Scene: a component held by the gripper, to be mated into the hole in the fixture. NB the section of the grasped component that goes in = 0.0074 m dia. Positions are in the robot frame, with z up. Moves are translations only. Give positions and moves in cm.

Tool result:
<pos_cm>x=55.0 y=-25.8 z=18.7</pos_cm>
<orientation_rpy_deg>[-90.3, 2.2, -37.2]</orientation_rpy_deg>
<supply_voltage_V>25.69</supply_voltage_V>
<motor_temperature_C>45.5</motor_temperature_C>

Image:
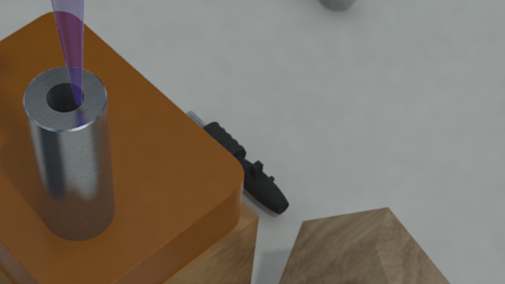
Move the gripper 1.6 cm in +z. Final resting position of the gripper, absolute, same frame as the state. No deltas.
x=55.0 y=-25.8 z=20.3
